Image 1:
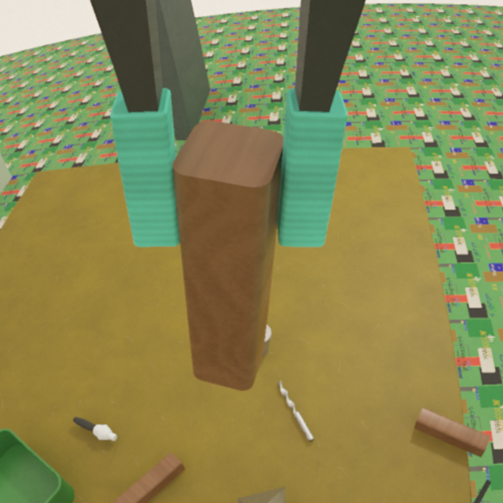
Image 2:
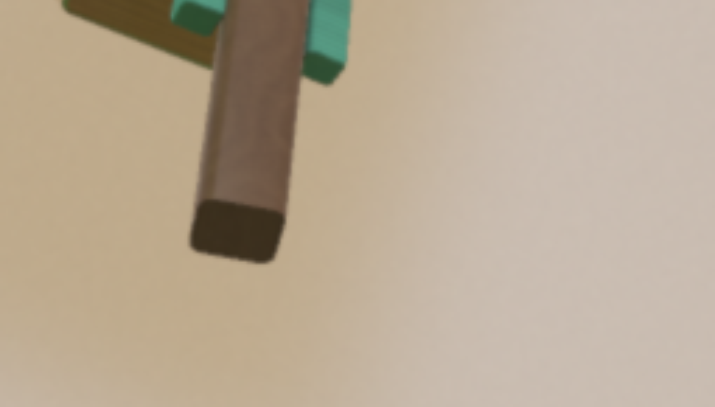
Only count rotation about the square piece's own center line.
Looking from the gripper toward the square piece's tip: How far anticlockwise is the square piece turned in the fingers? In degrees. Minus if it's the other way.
-16
